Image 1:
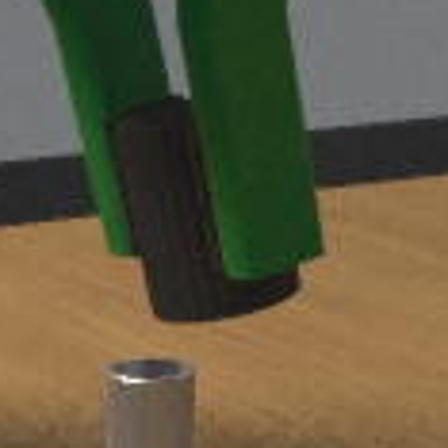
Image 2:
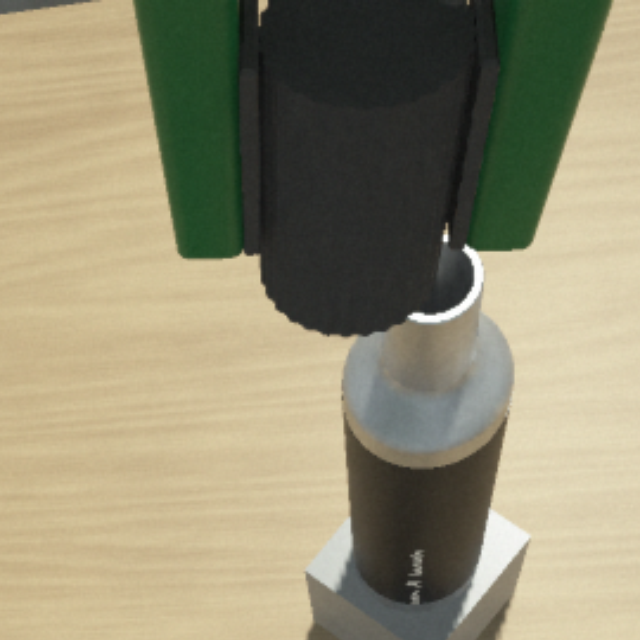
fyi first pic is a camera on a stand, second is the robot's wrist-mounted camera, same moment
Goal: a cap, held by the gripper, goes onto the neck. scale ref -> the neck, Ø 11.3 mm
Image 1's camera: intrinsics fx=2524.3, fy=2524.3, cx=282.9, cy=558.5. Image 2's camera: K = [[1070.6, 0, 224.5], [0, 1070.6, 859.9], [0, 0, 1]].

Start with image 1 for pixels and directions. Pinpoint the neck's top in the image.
(150, 368)
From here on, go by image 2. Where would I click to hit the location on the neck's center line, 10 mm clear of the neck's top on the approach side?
(437, 211)
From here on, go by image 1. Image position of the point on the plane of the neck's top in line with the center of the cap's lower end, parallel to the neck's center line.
(226, 379)
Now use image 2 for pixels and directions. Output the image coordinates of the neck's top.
(433, 277)
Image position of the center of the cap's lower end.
(348, 268)
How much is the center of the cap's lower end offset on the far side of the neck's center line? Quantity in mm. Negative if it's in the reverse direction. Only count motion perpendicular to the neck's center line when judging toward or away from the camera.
-5.7
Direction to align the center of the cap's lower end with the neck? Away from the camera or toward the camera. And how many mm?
Away, 5.7 mm
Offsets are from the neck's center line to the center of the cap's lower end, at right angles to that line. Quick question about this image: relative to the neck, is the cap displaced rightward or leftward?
It's displaced leftward.
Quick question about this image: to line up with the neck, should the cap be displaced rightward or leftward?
It should be displaced rightward.
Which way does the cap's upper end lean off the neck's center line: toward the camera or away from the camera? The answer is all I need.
Away
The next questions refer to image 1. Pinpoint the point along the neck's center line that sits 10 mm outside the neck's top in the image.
(150, 290)
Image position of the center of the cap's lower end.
(227, 300)
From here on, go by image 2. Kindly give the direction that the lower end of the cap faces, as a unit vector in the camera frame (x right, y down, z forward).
[0.05, 0.32, 0.95]
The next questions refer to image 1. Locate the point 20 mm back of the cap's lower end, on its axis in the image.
(194, 139)
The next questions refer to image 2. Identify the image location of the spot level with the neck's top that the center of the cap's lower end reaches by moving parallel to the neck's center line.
(351, 329)
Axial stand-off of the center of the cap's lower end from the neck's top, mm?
10.0 mm
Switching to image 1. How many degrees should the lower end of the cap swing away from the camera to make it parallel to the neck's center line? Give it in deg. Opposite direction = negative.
0
